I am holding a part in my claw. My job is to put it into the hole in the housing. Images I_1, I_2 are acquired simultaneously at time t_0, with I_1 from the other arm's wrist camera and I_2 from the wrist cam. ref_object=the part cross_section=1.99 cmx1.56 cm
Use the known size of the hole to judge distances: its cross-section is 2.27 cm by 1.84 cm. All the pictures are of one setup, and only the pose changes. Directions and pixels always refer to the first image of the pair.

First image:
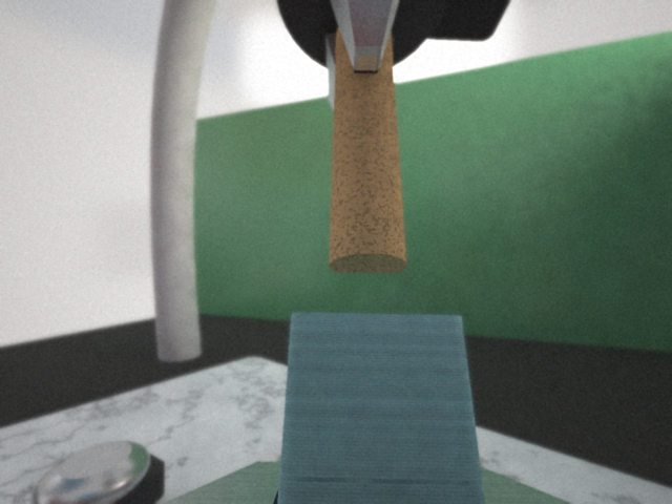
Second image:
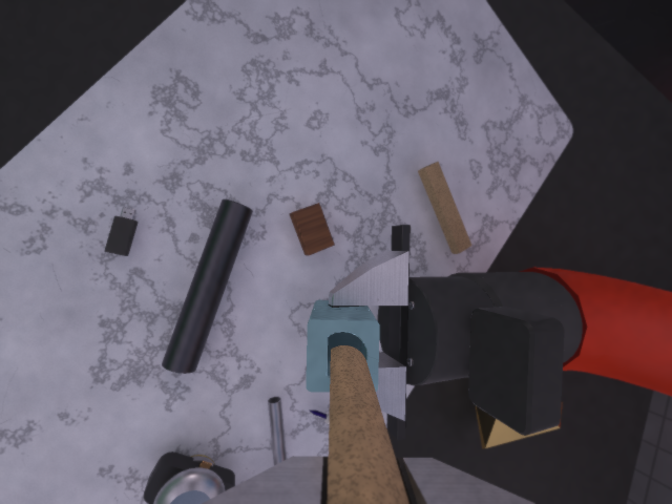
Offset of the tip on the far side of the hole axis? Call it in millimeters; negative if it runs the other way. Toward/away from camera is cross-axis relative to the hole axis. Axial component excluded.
0
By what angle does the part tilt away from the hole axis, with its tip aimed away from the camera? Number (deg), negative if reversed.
0
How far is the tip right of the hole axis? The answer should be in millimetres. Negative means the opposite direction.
0

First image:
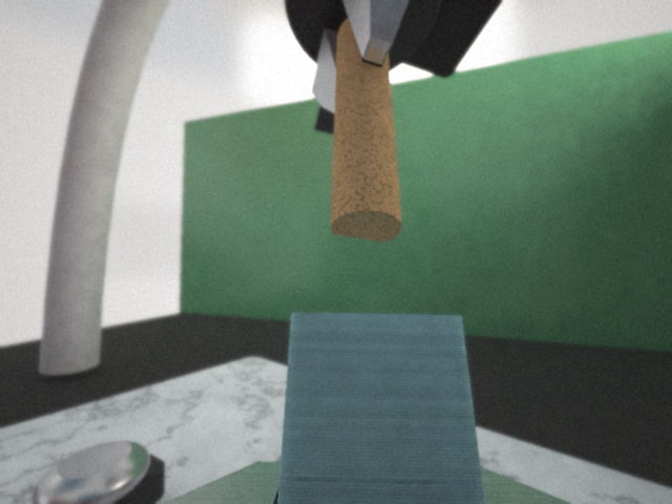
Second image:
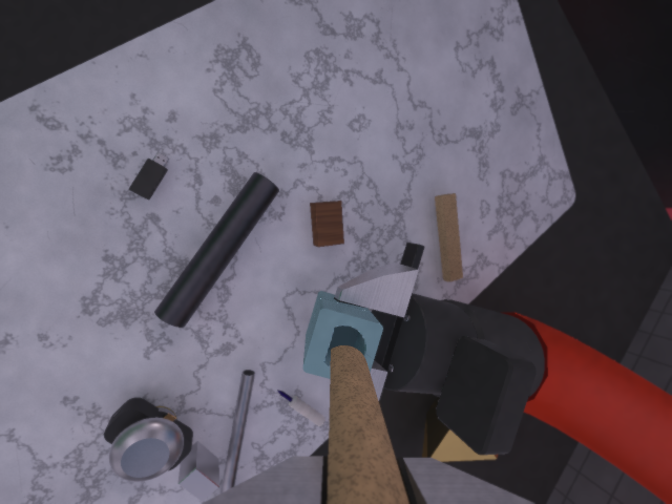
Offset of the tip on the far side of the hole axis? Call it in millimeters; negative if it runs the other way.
+2
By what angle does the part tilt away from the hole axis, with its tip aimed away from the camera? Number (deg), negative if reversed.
-4
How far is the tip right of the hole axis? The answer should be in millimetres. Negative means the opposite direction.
0
